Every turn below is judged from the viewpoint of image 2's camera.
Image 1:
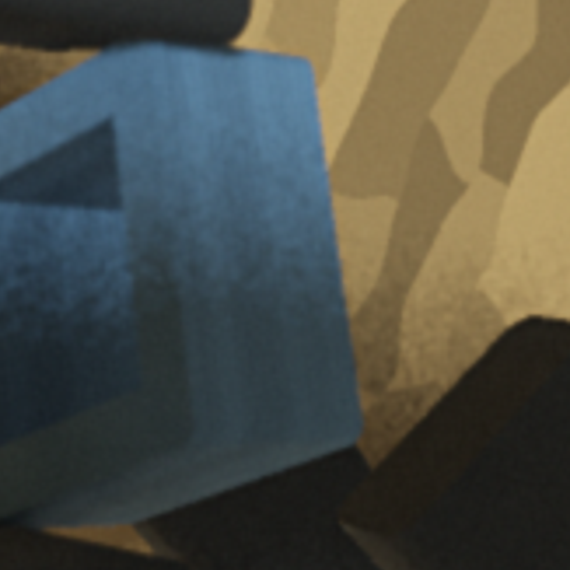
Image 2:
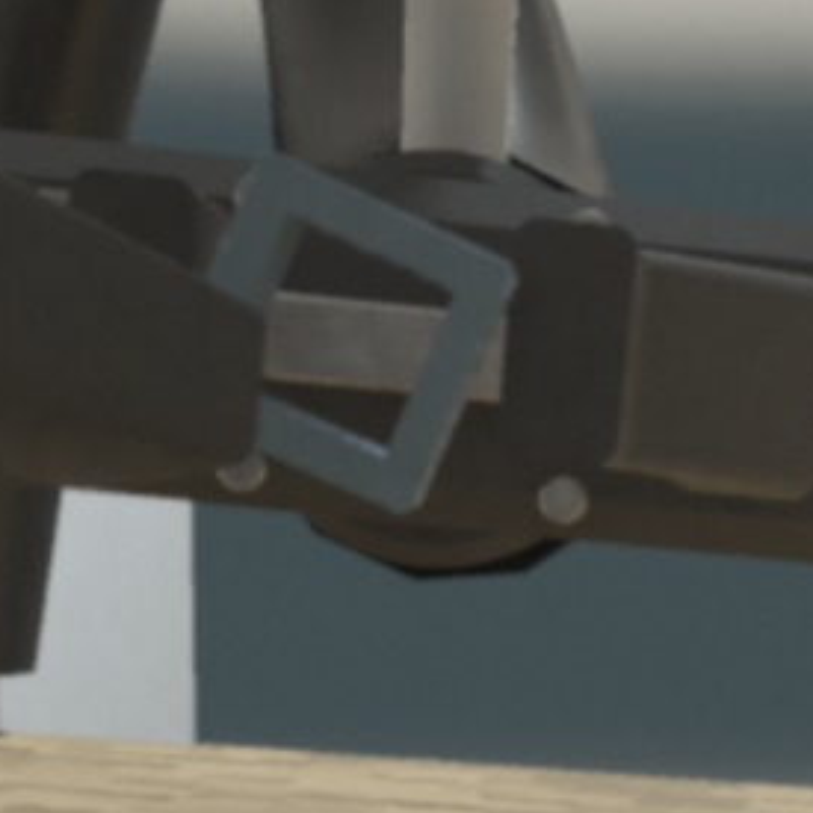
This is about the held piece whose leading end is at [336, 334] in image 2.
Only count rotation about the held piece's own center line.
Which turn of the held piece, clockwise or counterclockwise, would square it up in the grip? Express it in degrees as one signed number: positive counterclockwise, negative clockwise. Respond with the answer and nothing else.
19
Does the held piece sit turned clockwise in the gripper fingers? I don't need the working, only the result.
Yes
